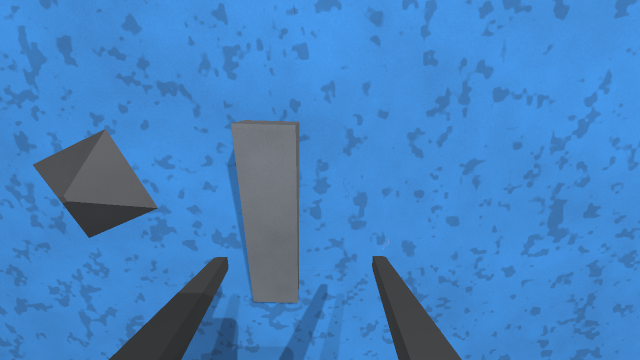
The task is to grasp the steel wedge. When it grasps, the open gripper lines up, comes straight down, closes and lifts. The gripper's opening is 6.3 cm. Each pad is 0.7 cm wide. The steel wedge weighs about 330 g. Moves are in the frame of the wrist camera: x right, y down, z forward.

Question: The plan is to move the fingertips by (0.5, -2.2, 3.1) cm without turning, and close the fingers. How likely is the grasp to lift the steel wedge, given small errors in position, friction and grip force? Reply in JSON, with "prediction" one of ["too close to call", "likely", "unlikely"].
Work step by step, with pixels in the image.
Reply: Open fingertips: (257, 205) and (370, 204)
Their height above the table: 0.7 cm
Way in: a finger hits the steel wedge at (253, 206).
Answer: {"prediction": "unlikely"}

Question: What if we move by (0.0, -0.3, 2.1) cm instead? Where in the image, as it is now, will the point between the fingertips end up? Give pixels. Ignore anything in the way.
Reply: (303, 242)

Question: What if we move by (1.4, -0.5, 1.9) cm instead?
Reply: (330, 239)
